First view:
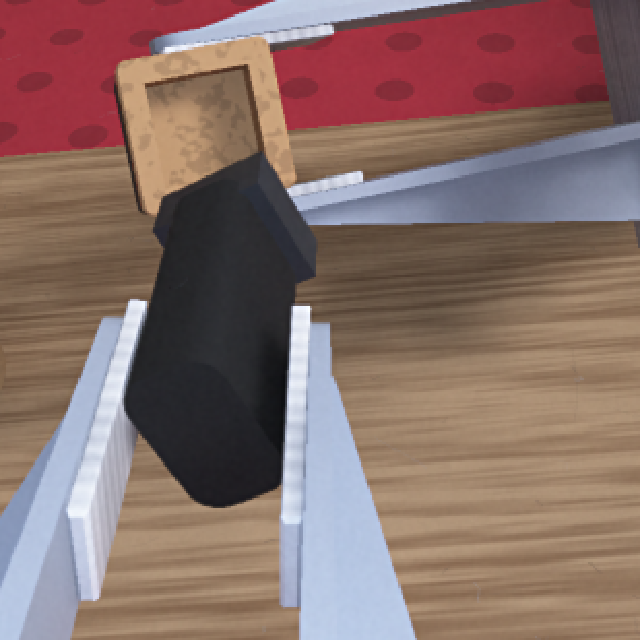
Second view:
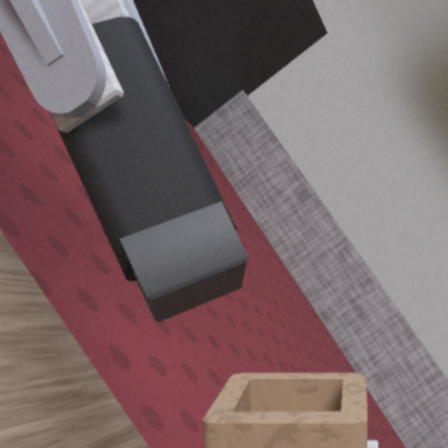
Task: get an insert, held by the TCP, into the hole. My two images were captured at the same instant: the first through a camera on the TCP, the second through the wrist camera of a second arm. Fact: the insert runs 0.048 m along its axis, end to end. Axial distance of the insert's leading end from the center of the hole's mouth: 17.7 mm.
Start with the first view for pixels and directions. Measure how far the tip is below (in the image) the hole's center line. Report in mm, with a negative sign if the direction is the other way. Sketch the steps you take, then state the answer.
Tip at [240, 215], hole at [207, 125]
Gap along the axis ≈ 17.7 mm
Pushed straight in, it lands at [226, 213]
Its miss has a component of 88.3 px down in the image
Scale that way ≈ 6.06 px/mm
Offset = 88.3 / 6.06 = 14.6 mm
=> 14.6
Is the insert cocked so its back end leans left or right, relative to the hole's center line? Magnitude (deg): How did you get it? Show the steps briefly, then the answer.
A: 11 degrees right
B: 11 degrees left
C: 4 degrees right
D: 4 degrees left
Tip at [240, 215]
30 mm back along its center line: [221, 338]
If it were straight, that would be at [273, 219]
The difference has a component of 46.6 px left
At about 8.21 px/mm, that's 46.6 / 8.21 = 5.7 mm
Its back end leans asin(5.7 / 30) = 11° that way, so its tip points right
=> B
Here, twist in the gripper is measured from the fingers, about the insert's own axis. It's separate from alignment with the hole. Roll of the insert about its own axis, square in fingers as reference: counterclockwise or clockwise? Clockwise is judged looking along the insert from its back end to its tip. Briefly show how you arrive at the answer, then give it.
Across its tip, its midline runs from [194, 236] to [287, 194]
Square in the fingers, that would run from [187, 214] to [294, 217]
So it's rolled about 29° counterclockwise
=> Counterclockwise
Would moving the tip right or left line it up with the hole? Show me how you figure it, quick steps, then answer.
Tip at [240, 215], hole at [207, 125]
Gap along the axis ≈ 17.7 mm
Pushed straight in, it lands at [226, 213]
Its miss has a component of 19.6 px right
Scale that way ≈ 6.04 px/mm
Offset = 19.6 / 6.04 = 3.2 mm
=> Left
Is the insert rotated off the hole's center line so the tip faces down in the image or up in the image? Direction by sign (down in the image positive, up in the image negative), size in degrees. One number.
-29
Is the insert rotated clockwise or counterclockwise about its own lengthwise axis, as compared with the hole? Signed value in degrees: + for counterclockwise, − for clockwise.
19
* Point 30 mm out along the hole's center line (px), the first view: [228, 109]
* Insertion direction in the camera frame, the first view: [-0.17, 0.01, 0.98]
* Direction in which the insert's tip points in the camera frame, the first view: [0.04, -0.48, 0.88]
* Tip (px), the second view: [200, 293]
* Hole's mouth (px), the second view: [292, 394]
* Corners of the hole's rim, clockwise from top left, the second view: [249, 379], [343, 379], [341, 411], [232, 411]
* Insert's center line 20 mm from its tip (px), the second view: [151, 188]
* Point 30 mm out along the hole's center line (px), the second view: [287, 218]
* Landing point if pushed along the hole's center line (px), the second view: [206, 394]
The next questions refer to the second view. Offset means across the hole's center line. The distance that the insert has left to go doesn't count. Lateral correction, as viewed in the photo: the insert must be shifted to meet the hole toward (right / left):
Right
